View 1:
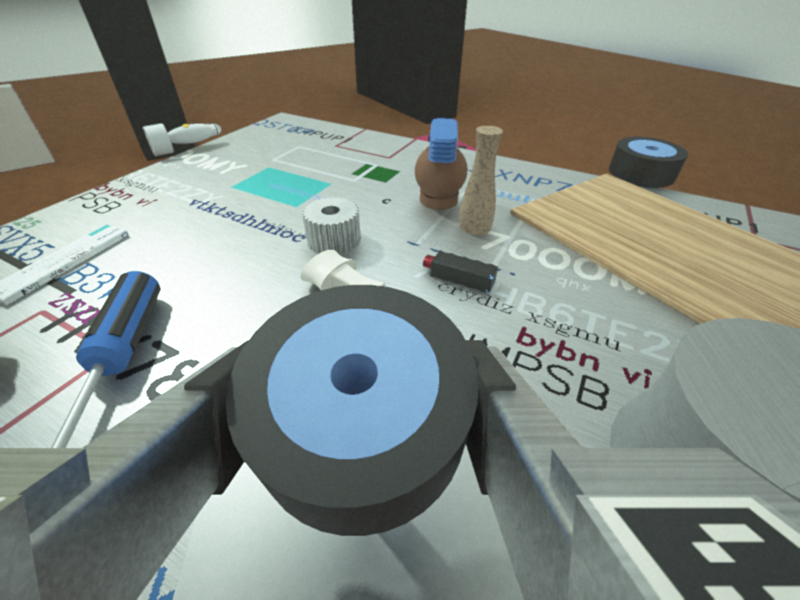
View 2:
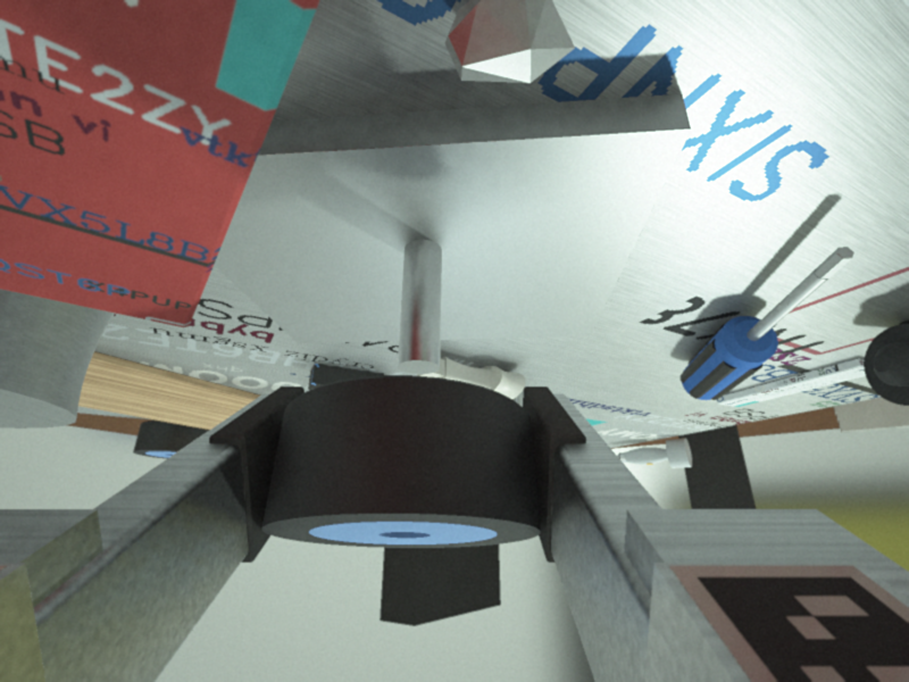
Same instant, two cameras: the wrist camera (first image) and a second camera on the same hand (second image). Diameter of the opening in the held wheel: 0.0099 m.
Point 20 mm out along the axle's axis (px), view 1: (355, 400)
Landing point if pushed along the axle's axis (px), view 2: (412, 365)
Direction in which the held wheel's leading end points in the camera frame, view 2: [0.00, -0.87, 0.49]
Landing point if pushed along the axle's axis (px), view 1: (364, 446)
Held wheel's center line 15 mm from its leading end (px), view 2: (406, 497)
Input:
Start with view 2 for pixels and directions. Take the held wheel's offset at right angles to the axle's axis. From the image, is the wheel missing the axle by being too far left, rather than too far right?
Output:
Yes
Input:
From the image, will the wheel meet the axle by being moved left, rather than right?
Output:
No
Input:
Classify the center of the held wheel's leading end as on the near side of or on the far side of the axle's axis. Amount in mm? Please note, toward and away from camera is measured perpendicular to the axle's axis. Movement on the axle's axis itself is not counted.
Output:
1 mm to the near side
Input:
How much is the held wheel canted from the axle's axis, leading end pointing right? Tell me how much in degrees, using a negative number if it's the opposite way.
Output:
0.3
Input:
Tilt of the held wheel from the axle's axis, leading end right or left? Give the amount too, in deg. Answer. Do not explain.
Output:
0.3 degrees right
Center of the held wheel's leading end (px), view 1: (361, 419)
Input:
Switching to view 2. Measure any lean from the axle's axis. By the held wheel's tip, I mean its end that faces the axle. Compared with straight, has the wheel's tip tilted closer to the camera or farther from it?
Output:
Farther from the camera.
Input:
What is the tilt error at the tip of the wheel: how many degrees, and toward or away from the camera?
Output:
6.9° away from the camera
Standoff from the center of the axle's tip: 13 mm
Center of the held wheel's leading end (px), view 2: (410, 424)
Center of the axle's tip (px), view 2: (418, 367)
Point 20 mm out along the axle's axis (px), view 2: (415, 457)
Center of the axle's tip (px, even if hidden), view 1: (360, 443)
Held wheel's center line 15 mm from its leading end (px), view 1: (356, 390)
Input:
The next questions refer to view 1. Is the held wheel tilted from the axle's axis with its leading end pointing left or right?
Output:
Right
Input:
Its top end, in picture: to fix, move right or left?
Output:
right
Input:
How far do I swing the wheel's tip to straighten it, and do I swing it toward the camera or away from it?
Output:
6.8°, toward the camera
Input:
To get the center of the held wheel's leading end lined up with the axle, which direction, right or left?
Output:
Left
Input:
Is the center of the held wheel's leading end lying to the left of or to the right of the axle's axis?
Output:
Right
